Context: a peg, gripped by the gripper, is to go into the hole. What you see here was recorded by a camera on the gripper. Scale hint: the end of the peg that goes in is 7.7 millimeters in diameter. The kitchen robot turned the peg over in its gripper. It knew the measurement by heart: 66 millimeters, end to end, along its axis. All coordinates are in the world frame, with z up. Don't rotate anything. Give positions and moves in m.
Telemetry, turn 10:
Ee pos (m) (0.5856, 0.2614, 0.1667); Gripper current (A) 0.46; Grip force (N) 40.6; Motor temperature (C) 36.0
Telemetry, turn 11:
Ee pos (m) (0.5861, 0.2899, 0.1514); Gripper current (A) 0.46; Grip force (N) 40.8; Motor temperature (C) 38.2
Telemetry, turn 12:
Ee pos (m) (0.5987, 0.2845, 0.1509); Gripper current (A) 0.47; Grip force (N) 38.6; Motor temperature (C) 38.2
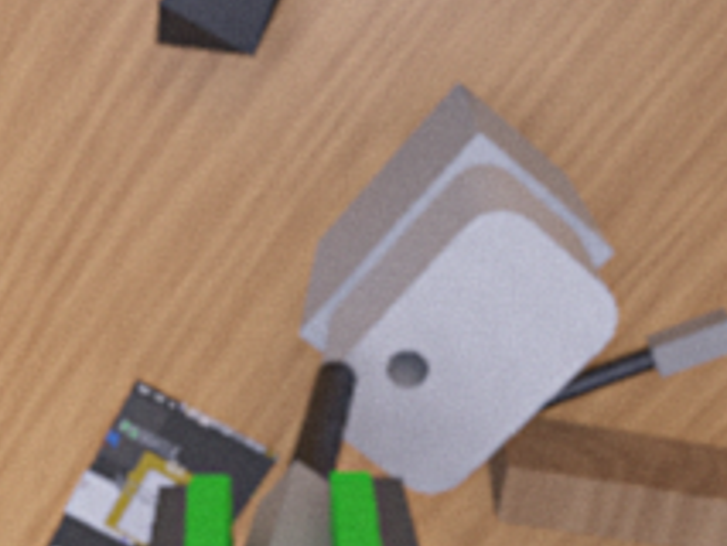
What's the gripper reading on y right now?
0.2845
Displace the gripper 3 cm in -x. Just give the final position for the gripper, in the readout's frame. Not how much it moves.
(0.5687, 0.2845, 0.1509)
